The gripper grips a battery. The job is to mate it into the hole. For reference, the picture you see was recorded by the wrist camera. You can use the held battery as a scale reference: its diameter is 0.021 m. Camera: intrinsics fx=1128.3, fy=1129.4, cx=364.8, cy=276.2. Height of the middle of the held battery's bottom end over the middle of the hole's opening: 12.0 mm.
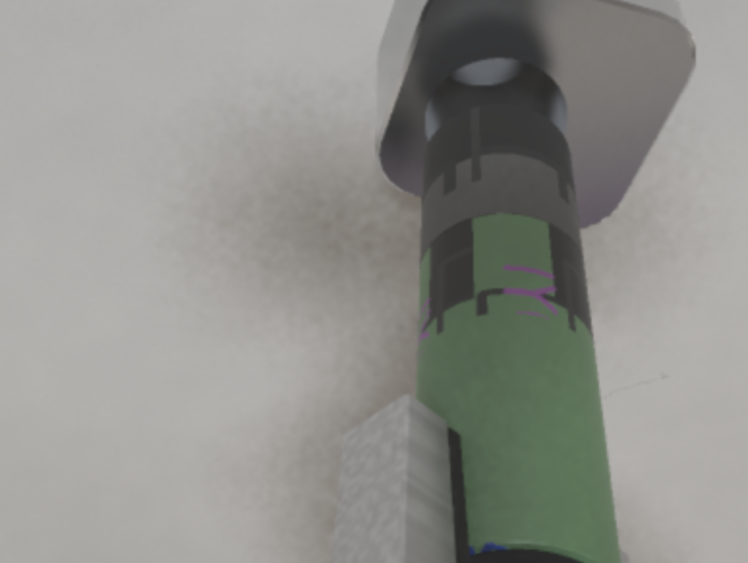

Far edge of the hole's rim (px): (502, 177)
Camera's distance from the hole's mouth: 17.3 cm

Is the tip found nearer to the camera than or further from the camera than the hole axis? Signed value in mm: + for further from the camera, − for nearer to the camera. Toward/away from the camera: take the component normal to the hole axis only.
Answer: -0.8
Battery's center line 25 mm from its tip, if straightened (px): (509, 279)

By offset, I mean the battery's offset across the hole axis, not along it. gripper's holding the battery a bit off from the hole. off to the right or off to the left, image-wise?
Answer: to the left
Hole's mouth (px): (495, 120)
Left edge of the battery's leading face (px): (423, 170)

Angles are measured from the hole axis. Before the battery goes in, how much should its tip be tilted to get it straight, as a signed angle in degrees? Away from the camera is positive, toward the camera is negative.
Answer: +1.8°

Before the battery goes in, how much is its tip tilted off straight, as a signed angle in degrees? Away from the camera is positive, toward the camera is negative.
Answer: -1.8°
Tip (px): (496, 163)
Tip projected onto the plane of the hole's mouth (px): (491, 116)
